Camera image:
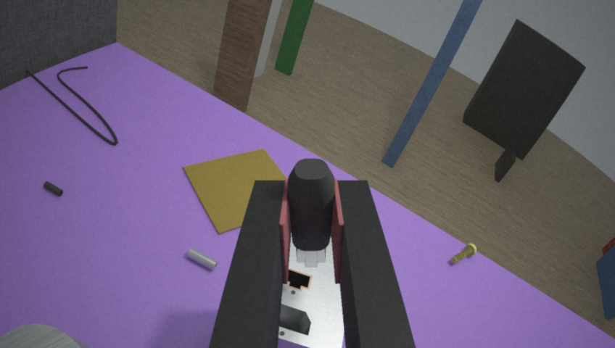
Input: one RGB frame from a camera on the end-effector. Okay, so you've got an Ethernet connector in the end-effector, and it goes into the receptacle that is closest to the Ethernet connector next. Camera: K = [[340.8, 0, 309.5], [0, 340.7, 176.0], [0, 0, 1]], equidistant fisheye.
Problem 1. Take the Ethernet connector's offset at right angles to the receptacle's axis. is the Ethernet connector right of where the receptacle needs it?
yes
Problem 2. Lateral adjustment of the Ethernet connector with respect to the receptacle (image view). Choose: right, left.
Left
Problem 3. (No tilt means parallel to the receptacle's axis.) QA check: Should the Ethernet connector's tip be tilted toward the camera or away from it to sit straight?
The tip should be tilted 17° toward the camera.
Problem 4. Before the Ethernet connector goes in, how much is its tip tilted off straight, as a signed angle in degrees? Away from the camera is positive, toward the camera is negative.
+17°
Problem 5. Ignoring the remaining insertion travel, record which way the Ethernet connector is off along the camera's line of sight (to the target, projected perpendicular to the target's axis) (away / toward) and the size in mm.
Toward, 3 mm
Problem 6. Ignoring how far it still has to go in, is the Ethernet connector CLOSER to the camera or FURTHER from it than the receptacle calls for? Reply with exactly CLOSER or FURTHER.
CLOSER
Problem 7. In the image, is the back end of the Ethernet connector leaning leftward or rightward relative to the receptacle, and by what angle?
Leftward, 12°
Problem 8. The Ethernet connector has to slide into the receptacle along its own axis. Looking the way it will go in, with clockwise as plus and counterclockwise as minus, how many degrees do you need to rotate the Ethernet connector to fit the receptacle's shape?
+12°
